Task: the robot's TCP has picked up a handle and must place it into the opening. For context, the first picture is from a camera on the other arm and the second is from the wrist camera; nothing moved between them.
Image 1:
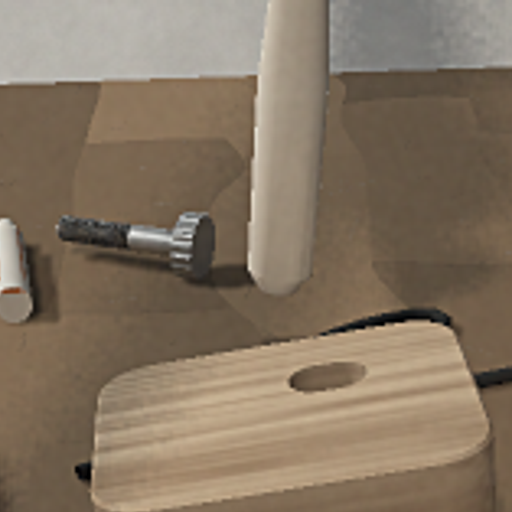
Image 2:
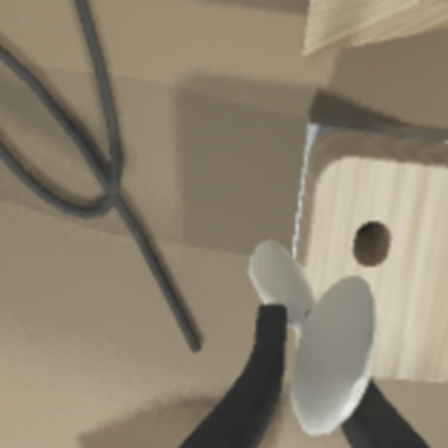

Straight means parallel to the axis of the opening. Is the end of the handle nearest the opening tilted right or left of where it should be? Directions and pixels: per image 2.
left
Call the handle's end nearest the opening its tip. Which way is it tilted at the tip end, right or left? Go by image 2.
left
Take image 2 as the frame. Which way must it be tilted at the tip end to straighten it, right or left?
right
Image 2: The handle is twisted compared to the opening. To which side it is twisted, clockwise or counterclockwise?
Clockwise
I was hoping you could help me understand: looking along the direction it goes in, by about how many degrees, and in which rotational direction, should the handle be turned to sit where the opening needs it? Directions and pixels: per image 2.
18° counterclockwise
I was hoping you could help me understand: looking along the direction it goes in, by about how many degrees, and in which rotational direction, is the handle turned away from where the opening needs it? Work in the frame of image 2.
18° clockwise
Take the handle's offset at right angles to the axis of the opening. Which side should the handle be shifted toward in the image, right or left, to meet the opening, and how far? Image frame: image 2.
Right, 32.2 mm
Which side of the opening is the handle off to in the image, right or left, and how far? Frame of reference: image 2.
Left, 32.2 mm
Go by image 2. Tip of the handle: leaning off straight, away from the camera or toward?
Away
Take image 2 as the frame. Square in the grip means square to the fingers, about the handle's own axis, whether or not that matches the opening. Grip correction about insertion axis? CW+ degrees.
-24°
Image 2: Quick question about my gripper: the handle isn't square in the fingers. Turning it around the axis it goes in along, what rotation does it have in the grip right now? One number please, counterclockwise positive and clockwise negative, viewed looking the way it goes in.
-24°
